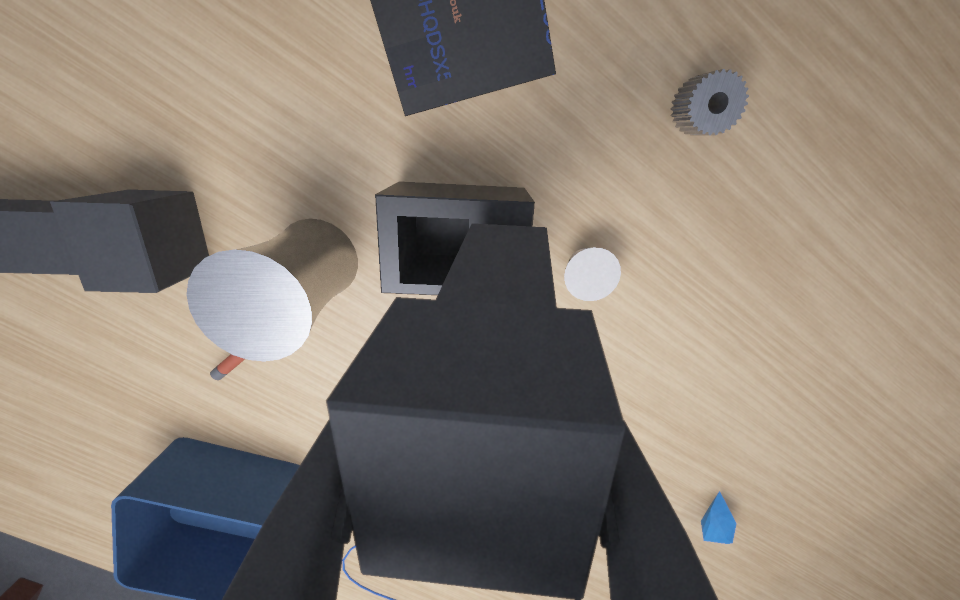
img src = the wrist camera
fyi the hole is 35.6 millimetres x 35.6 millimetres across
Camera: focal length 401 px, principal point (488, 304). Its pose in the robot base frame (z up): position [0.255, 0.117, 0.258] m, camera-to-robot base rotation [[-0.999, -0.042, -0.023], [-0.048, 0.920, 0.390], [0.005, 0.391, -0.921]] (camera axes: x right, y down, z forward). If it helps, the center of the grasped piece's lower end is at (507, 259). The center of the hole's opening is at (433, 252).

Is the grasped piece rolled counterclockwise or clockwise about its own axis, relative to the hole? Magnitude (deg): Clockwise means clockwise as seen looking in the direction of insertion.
Counterclockwise, 1 degree

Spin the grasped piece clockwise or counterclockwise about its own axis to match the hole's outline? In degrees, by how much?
Clockwise, 1 degree

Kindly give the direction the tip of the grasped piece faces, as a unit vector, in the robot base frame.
[-0.10, -0.08, -0.99]

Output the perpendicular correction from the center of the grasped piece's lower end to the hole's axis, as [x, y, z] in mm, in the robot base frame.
[37.4, 1.2, 0.0]

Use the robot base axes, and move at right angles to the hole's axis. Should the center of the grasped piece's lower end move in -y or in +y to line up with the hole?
+y

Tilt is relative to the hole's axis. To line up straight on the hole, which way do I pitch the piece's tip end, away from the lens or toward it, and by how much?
Away from the lens, 5°

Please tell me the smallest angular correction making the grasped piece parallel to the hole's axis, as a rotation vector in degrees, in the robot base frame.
[4, -5, 0]

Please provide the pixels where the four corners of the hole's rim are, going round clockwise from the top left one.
(396, 215), (469, 219), (467, 286), (399, 283)

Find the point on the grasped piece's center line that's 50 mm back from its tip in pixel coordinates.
(500, 306)

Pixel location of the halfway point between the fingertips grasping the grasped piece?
(479, 419)

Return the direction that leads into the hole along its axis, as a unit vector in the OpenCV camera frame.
[-0.01, -0.39, 0.92]

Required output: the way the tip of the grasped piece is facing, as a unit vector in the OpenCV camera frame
[0.09, -0.45, 0.89]

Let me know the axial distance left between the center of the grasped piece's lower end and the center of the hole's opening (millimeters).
11.4 mm

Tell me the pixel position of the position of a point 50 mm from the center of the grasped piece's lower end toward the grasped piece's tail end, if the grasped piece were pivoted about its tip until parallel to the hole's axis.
(513, 298)

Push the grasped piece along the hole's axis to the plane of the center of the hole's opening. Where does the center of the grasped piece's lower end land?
(506, 253)
